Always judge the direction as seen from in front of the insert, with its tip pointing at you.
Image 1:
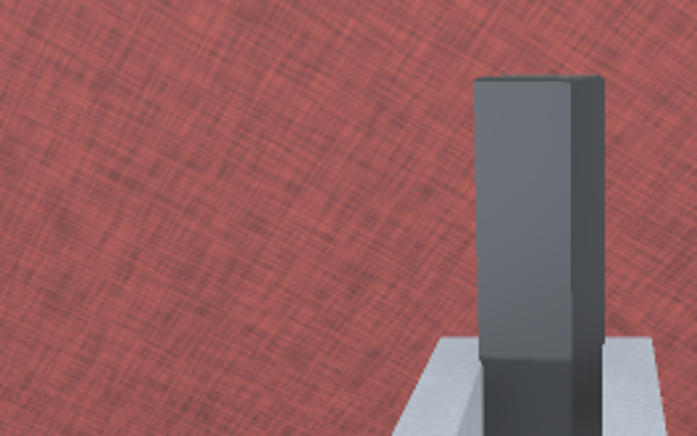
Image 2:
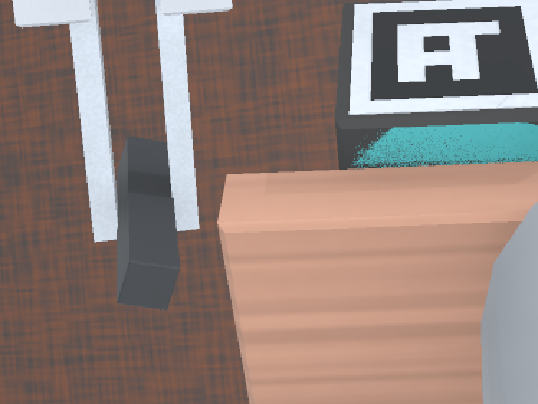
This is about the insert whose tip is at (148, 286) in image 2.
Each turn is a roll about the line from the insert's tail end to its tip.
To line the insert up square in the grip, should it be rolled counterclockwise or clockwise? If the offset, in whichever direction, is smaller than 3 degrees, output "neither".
Counterclockwise
